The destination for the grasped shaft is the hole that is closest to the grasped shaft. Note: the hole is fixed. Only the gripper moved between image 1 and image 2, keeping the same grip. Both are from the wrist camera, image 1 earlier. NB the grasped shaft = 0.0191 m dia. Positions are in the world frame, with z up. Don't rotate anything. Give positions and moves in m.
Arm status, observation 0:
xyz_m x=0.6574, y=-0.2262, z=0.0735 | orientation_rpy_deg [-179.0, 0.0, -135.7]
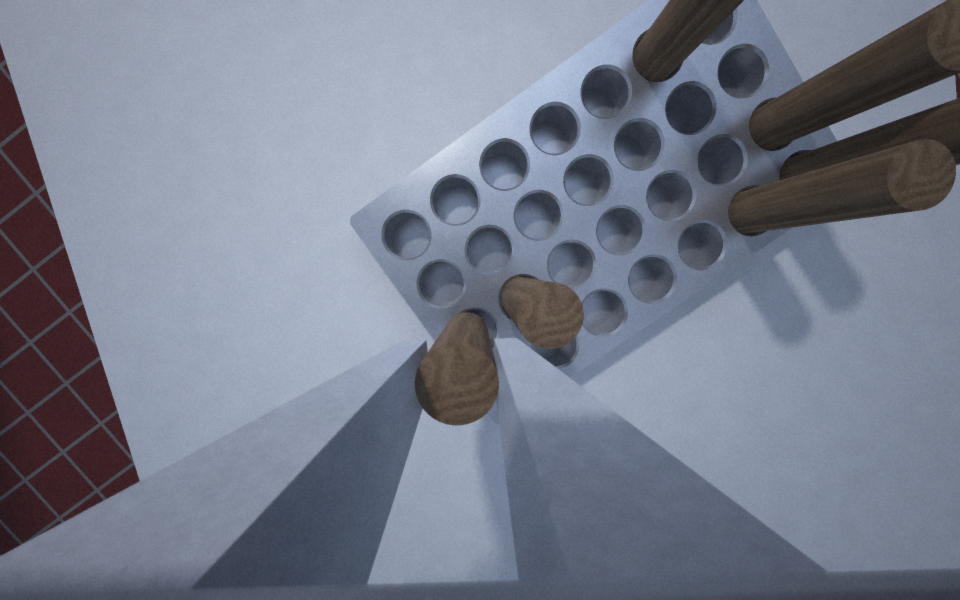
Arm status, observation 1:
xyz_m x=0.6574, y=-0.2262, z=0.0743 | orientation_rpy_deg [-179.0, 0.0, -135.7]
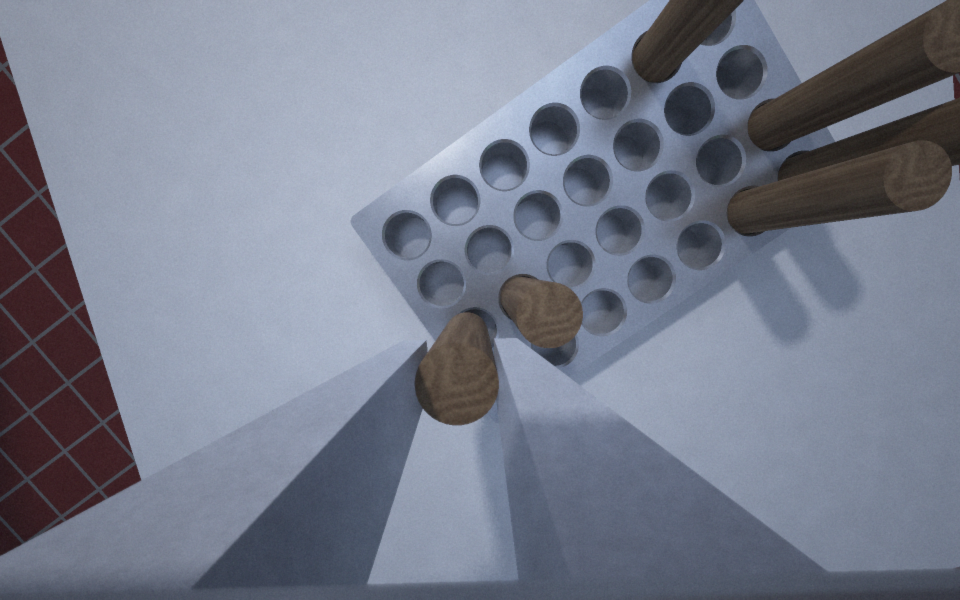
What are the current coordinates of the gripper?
x=0.6574, y=-0.2262, z=0.0743

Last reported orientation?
[-179.0, 0.0, -135.7]
